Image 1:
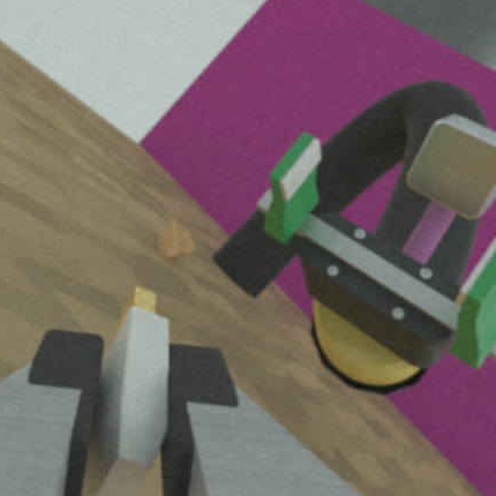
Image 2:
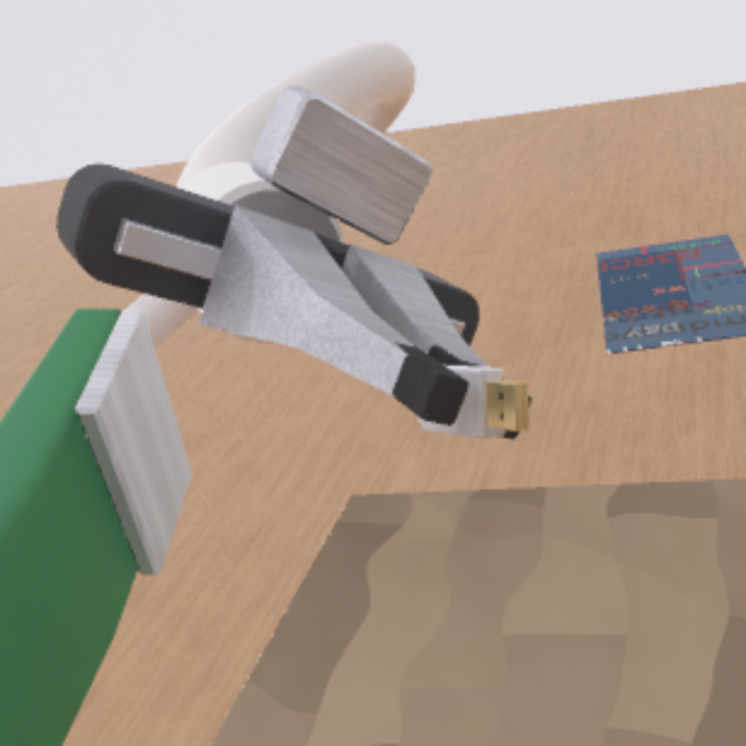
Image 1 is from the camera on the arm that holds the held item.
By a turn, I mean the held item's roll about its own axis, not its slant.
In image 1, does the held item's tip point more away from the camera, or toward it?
Away

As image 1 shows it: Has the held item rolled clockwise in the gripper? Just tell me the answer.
Yes

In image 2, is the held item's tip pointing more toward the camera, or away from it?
Toward

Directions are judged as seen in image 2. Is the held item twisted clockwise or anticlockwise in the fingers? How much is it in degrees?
16.9° anticlockwise

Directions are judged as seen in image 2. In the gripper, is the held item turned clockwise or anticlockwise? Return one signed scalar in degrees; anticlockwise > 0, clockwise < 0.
16.9
